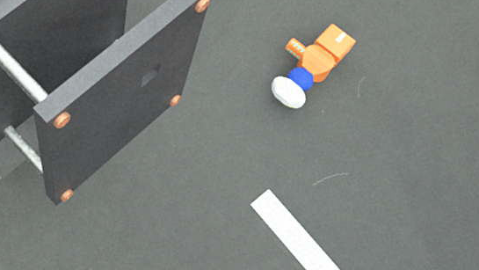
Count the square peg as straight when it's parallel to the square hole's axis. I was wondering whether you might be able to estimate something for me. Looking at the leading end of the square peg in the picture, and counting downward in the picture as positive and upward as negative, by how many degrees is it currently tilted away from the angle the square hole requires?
-5°
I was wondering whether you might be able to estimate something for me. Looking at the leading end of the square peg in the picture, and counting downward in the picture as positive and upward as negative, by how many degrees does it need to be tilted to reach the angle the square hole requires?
+5°
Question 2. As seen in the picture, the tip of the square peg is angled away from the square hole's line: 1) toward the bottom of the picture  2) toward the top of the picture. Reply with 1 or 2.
2
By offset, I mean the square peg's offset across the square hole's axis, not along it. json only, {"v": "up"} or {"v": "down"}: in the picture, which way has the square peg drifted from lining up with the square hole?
{"v": "down"}
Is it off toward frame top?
No
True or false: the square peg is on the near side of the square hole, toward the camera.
True
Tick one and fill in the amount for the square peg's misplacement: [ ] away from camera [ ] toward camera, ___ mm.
Toward camera, 2 mm
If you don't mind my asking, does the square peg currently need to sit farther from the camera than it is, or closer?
farther
